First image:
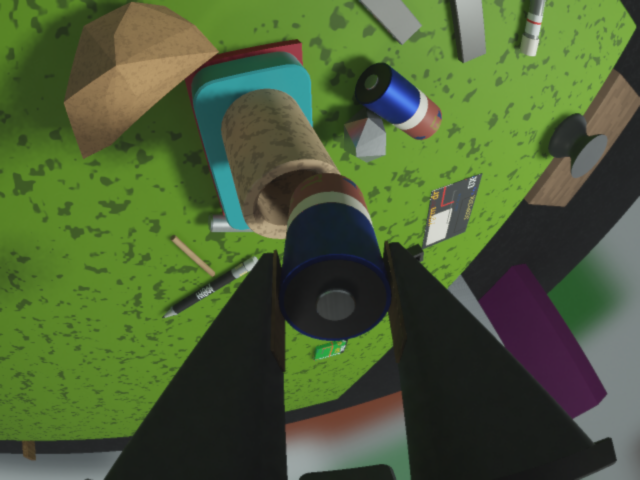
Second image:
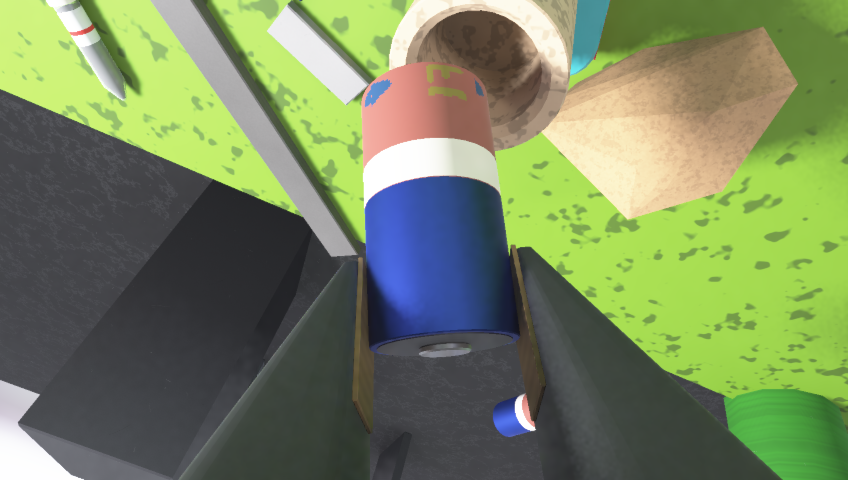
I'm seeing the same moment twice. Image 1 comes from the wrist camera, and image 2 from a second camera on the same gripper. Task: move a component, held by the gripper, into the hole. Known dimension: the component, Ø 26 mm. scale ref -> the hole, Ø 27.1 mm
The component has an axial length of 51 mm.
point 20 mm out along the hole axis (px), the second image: (457, 134)
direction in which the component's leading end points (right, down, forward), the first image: [-0.02, -0.50, 0.87]
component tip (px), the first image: (327, 207)
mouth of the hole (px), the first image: (295, 203)
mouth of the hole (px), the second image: (475, 79)
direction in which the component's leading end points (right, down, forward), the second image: [-0.07, -0.93, 0.35]
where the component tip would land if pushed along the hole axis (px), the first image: (319, 192)
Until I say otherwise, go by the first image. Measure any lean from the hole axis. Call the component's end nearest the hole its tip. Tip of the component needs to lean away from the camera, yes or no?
No
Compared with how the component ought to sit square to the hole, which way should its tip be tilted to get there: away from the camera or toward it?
Toward it
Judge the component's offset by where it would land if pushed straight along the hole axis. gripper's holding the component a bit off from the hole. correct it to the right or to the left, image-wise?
to the left
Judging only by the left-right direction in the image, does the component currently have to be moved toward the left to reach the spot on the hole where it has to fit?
Yes
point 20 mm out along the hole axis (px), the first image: (313, 245)
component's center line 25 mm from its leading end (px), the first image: (330, 245)
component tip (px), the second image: (424, 103)
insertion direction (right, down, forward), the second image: [0.24, -0.72, 0.65]
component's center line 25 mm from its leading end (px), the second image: (433, 213)
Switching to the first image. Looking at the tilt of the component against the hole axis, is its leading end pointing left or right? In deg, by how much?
10.5° right
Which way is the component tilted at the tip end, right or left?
Right
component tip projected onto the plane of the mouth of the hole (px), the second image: (433, 83)
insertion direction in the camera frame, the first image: [-0.34, -0.73, 0.59]
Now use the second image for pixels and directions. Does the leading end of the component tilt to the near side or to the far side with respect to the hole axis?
near side
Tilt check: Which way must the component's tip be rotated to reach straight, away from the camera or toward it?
The tip must be rotated 16.5° away from the camera.
